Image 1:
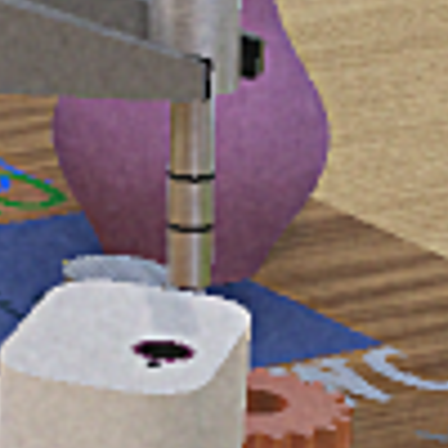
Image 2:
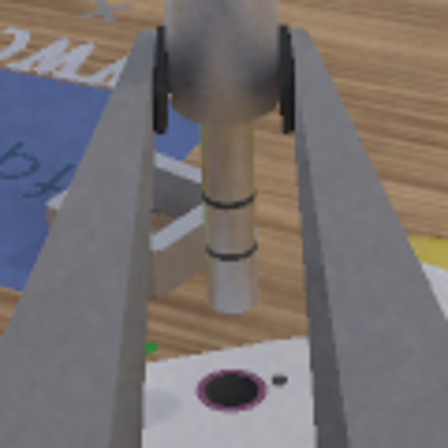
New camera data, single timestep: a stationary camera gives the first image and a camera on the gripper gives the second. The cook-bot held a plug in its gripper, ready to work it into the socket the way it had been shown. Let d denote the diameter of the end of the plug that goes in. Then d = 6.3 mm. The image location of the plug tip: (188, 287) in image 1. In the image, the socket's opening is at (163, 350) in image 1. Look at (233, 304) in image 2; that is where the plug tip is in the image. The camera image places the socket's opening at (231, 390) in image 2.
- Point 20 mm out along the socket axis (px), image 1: (171, 220)
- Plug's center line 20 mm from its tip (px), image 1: (191, 153)
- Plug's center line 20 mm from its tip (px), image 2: (228, 170)
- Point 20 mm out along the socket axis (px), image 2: (230, 258)
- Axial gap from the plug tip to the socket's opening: 10.8 mm
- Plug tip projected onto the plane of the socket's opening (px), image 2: (234, 373)
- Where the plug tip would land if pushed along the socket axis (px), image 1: (184, 357)
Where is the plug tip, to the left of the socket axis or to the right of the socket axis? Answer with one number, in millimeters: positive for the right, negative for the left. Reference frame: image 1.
3.0
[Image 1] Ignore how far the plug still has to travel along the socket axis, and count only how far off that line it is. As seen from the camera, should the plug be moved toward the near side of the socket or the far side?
far
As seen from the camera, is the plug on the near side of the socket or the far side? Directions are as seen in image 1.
near
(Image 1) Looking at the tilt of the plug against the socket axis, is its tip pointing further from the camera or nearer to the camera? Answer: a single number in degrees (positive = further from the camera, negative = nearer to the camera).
-3
